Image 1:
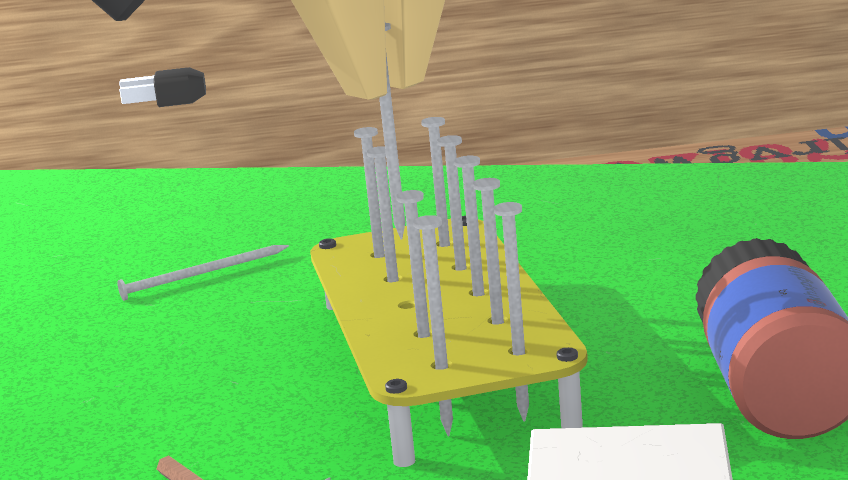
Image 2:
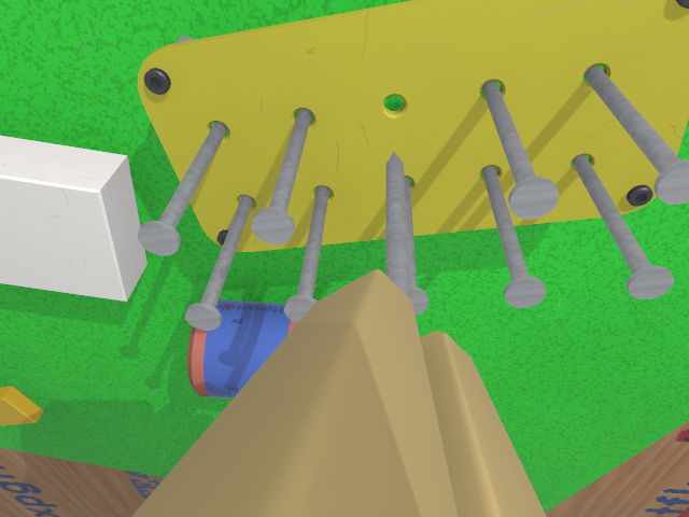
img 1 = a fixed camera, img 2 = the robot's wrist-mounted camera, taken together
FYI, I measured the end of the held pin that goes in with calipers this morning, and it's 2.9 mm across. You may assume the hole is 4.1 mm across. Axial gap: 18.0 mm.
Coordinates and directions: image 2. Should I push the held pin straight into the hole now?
Yes. It's lined up and straight, so guide it straight in.

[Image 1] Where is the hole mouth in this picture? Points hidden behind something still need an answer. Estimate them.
(407, 304)

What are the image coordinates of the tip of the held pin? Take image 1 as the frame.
(401, 239)

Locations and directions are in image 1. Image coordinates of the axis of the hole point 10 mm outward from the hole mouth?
(403, 268)

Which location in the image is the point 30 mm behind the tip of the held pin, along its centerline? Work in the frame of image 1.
(388, 123)

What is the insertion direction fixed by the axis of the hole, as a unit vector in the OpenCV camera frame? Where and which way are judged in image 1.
[0.09, 0.93, 0.36]

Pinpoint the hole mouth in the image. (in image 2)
(394, 106)

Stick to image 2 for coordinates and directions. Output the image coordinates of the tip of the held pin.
(394, 153)

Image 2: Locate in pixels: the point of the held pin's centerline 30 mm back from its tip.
(397, 274)

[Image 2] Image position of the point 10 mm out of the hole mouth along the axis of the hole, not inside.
(395, 130)

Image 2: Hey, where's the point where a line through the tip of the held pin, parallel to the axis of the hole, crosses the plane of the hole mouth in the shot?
(393, 107)

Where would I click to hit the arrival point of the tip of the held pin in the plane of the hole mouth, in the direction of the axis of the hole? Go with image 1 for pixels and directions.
(408, 304)

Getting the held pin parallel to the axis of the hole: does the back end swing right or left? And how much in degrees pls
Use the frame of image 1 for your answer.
Right, 1°
